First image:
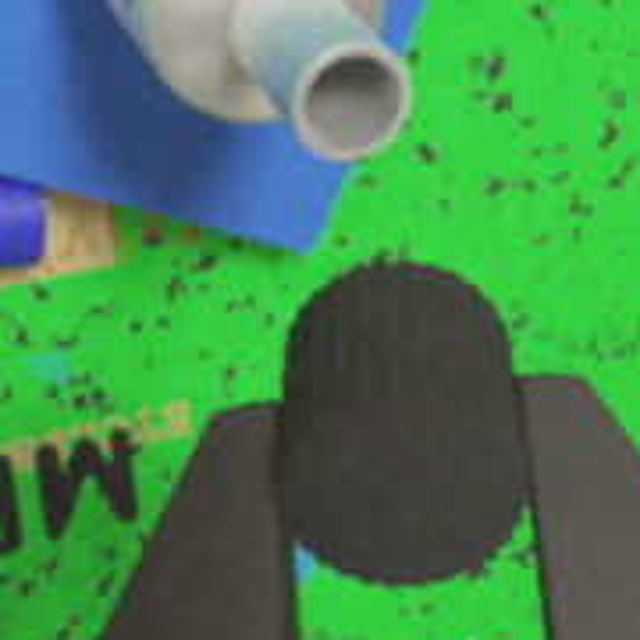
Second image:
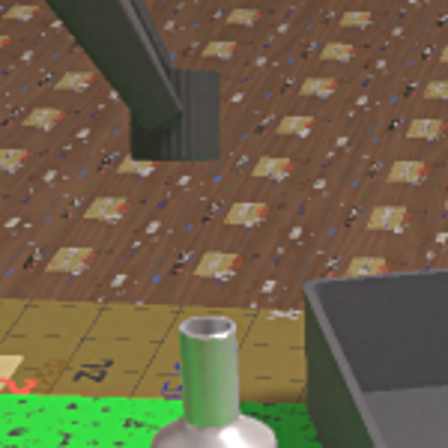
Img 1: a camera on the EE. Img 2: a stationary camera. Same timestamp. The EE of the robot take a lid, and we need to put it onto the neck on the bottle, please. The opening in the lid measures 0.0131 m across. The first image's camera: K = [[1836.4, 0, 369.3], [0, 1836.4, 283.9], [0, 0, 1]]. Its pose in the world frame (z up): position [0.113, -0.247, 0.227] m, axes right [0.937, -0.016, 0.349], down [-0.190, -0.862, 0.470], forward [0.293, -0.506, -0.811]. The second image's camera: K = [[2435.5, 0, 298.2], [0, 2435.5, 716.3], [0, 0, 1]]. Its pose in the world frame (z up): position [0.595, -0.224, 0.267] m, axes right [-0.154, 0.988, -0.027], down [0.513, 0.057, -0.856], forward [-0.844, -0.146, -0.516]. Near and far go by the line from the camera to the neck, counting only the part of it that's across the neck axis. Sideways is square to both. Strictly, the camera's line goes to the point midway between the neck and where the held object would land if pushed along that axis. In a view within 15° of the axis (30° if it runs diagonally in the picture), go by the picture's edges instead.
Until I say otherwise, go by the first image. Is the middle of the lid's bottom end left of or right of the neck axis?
left
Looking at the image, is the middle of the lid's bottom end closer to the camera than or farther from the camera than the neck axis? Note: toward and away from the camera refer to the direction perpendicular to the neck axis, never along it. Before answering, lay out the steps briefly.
The first image: leading end at (397, 356), neck at (352, 104)
The second image: leading end at (175, 160), neck at (207, 326)
Let g be the gap along the axis, d the offset away from the first image's camera, and s the offset to the right in the first image
s ≈ -9.8 mm
In the first image it looks 16.2 mm out along the axis: 0.52 g + 0.85 d + 0.05 s = 16.2
In the second image it looks 31.4 mm out along the axis: 0.93 g - 0.13 d - 0.35 s = 31.4
Solving: g = 30.2 mm, d = 1.1 mm
=> farther
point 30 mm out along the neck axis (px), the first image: (491, 262)
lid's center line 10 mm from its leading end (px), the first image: (401, 437)
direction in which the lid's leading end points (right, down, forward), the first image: [-0.02, -0.53, 0.85]
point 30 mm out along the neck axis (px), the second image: (199, 175)
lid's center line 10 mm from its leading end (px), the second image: (174, 105)
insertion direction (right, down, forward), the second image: [0.03, 0.86, 0.52]
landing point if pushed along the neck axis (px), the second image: (183, 310)
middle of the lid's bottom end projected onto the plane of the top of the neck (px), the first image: (272, 182)
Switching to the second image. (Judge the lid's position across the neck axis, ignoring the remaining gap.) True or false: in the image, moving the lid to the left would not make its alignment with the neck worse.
False
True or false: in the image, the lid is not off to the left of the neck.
False
